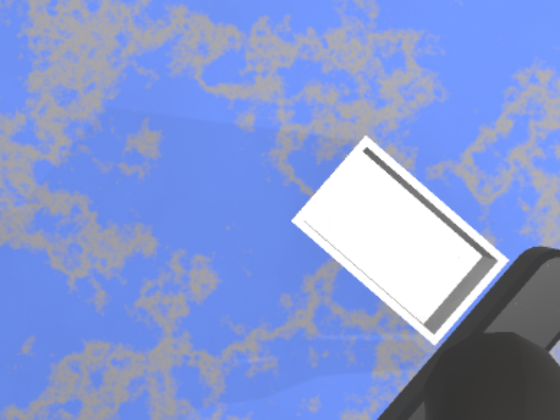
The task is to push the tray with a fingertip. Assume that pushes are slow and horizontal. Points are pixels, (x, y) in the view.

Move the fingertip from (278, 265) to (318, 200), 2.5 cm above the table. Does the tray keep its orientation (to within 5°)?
No
